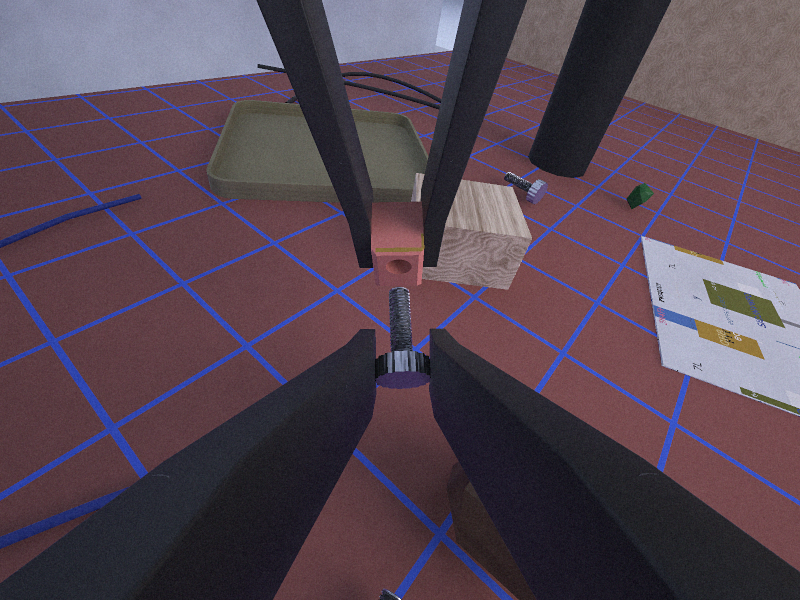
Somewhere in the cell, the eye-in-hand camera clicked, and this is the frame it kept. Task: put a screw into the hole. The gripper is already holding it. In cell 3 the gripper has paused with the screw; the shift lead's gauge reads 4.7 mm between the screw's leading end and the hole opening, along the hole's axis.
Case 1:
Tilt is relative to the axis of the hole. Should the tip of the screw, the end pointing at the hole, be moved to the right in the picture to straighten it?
Yes
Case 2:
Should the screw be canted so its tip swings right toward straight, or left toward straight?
Right
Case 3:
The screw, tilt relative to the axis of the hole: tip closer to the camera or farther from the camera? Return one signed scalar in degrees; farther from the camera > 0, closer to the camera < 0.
1
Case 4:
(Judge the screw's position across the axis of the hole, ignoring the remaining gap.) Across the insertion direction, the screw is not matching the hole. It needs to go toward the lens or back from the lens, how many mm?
Toward the lens, 9.9 mm.
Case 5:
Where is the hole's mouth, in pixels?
x=398, y=266
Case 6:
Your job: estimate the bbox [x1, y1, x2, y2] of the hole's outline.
[385, 259, 411, 273]
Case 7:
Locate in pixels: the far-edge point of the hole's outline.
x=398, y=273
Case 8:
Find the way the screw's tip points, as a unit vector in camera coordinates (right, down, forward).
[-0.04, -0.86, 0.50]
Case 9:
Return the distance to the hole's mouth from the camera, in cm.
13.6 cm
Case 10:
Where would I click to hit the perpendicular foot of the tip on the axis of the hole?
x=398, y=277
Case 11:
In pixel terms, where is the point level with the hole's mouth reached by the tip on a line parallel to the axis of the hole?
x=398, y=281
